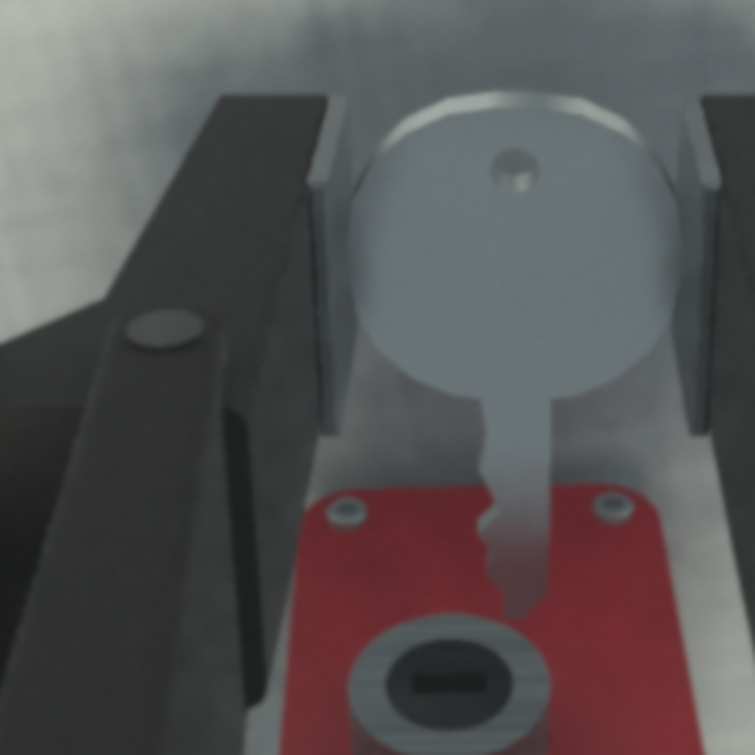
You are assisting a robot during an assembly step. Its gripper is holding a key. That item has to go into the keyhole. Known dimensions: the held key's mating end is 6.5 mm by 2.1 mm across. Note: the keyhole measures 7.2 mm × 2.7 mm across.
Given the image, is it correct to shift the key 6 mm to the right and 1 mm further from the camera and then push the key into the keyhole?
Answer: Not yet. That move goes the wrong way. Tilt the key's tail end 2° nearer to the camera, pivoting on its tip. Roll it 3° anticlockwise, as seen from its tail end. Move the key 6 mm to the left and 1 mm further from the camera. Then guide it straight in.
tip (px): (513, 612)
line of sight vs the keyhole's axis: 46°
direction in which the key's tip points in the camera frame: [0.00, 0.89, 0.46]
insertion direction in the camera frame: [-0.01, 0.87, 0.49]
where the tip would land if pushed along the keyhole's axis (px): (511, 687)
